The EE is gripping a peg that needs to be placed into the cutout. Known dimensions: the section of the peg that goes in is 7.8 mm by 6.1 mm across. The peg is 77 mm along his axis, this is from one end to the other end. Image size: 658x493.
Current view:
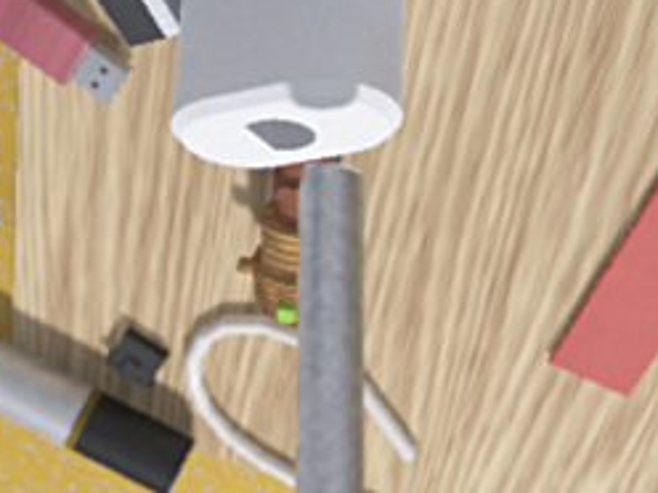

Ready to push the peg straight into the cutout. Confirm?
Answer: No. Tilt the peg's tail end 2.2° to the left, pivoting on its tip. Twist it 32.3° anticlockwise, as seen from its tail end. Shift the peg 4.8 mm to the left and 7.6 mm further from the camera. Then guide it straight in.
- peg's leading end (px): (324, 176)
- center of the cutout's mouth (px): (278, 135)
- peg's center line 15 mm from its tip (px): (323, 327)
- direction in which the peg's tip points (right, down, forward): [0.02, -0.96, 0.27]
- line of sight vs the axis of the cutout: 65.3°
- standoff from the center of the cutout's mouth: 7.5 mm
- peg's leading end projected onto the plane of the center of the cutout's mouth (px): (328, 104)
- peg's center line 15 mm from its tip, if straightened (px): (316, 326)
